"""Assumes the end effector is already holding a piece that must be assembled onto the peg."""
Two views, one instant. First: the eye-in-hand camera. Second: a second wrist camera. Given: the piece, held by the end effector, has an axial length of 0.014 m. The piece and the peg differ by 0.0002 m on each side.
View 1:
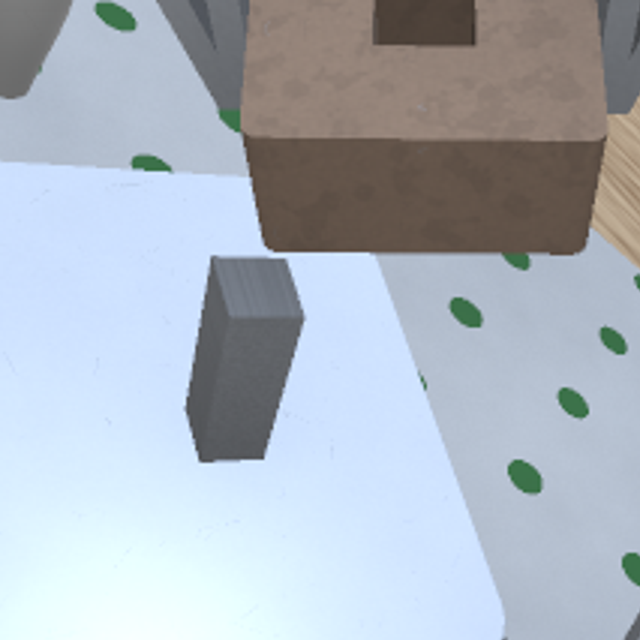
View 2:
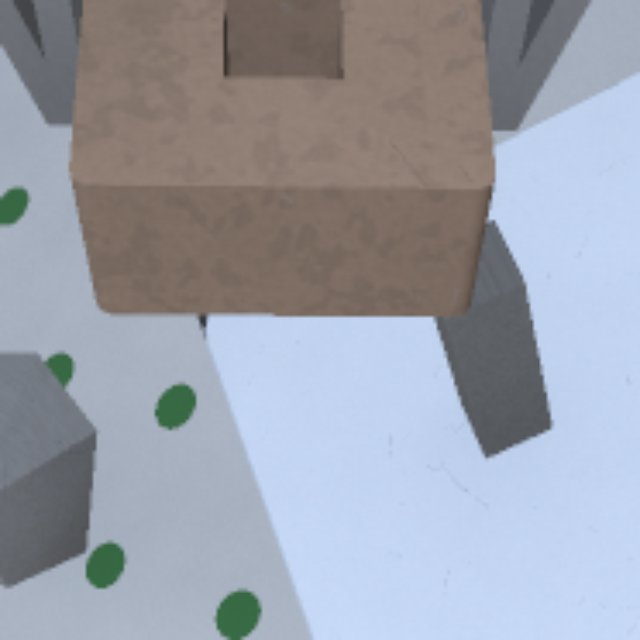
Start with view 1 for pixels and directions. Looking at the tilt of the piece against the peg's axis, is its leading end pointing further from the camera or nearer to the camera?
Further

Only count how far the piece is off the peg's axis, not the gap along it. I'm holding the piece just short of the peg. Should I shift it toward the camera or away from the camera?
I should shift it toward the camera.

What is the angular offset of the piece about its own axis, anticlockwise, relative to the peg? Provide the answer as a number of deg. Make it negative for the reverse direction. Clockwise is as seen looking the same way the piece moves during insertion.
-17

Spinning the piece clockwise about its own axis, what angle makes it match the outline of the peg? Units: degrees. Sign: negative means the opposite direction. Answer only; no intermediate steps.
-17
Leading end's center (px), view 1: [425, 135]
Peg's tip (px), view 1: [258, 286]
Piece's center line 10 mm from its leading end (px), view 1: [424, 51]
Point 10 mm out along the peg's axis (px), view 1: [273, 223]
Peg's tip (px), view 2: [469, 270]
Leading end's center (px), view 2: [283, 177]
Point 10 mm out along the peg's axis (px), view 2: [453, 206]
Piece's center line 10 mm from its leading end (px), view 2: [283, 83]
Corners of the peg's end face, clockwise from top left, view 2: [415, 258], [494, 219], [525, 282], [444, 321]
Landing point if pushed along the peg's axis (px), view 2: [347, 327]
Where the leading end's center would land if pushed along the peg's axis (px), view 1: [370, 289]
